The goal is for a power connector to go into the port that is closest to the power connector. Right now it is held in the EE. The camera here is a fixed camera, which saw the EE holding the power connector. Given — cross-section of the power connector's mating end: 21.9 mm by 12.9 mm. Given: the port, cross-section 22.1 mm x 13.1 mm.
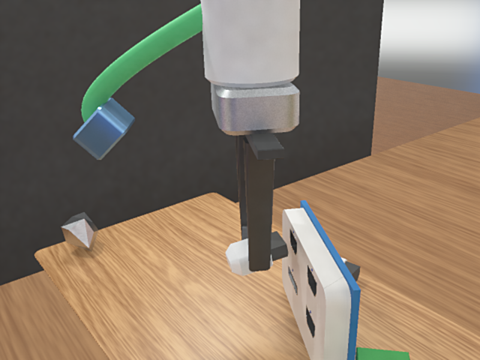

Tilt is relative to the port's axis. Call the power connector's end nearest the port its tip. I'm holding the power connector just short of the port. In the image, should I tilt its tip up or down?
Down
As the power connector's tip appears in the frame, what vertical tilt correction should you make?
Tip tilted down
